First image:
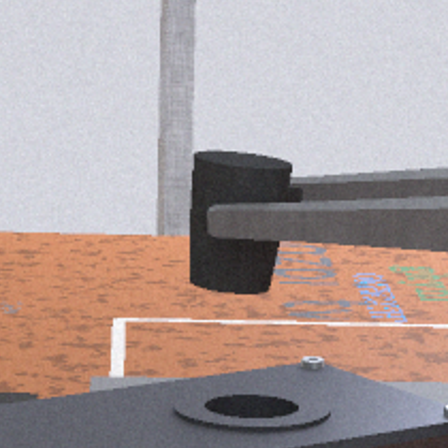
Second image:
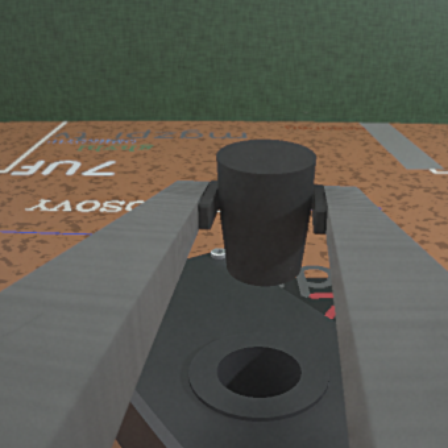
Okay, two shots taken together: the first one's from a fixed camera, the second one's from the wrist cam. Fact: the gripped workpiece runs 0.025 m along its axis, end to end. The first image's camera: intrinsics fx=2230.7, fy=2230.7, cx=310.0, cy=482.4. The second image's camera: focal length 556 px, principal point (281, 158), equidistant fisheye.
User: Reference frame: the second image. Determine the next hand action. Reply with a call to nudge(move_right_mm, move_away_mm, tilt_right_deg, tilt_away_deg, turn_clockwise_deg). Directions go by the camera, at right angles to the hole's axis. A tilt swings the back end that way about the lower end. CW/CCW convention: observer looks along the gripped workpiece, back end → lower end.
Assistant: nudge(-0.7, -5.0, 0, 4, 0)
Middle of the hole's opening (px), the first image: (251, 406)
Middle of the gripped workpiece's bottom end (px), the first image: (229, 285)
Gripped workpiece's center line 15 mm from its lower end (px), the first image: (237, 210)
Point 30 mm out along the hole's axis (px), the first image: (256, 258)
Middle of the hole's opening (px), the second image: (259, 370)
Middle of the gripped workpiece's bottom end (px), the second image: (264, 265)
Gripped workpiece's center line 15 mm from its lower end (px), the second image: (265, 202)
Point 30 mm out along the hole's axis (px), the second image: (260, 252)
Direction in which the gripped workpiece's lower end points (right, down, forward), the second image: [-0.03, 0.94, 0.35]
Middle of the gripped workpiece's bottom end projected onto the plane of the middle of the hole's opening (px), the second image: (262, 357)
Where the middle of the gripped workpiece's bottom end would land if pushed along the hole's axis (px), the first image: (226, 404)
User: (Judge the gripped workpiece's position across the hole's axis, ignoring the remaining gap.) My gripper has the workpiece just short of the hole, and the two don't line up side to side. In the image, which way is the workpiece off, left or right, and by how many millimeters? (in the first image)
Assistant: Left, 5.0 mm
